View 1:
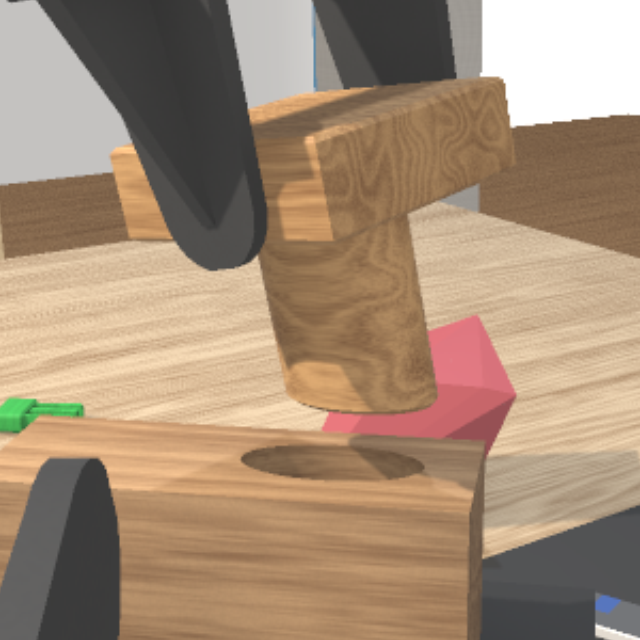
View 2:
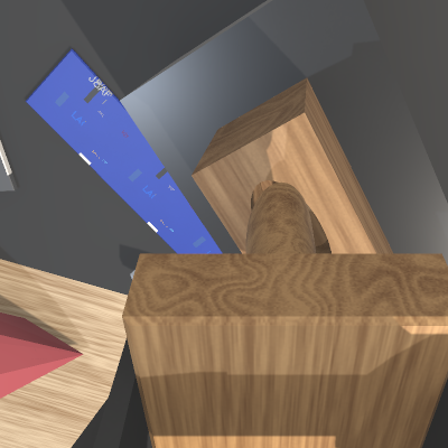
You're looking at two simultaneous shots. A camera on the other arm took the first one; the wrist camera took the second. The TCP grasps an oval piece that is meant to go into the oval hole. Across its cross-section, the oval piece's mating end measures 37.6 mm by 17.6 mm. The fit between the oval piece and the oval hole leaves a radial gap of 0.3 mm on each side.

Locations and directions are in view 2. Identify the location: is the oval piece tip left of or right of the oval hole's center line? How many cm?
left, 0.37 cm
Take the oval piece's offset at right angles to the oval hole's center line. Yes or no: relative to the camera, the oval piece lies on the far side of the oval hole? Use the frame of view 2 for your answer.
No
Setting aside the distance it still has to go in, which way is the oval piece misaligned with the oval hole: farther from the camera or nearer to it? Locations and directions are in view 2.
Nearer
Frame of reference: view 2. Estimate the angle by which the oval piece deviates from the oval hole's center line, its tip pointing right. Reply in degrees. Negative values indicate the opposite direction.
-6
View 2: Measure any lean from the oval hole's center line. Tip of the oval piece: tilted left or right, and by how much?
Left by 6°
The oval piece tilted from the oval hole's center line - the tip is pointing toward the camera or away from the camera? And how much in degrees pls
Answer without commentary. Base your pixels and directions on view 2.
toward, 8°
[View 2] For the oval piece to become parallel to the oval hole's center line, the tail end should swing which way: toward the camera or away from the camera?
toward
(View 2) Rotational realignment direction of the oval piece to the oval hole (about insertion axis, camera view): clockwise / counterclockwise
counterclockwise
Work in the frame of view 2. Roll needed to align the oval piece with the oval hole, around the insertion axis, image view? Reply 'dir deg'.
ccw 31
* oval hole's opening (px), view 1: [331, 462]
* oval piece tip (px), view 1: [360, 398]
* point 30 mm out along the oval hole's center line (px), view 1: [329, 321]
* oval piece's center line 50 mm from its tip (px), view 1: [313, 150]
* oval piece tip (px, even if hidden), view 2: [278, 243]
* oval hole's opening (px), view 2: [292, 236]
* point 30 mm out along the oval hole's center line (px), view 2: [288, 291]
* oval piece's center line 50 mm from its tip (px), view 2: [287, 393]
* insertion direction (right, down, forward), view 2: [0.10, -0.54, 0.84]
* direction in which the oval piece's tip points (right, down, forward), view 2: [0.00, -0.65, 0.76]
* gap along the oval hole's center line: 1.41 cm
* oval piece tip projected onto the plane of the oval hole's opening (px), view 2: [281, 220]
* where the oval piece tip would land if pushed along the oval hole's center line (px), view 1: [361, 463]
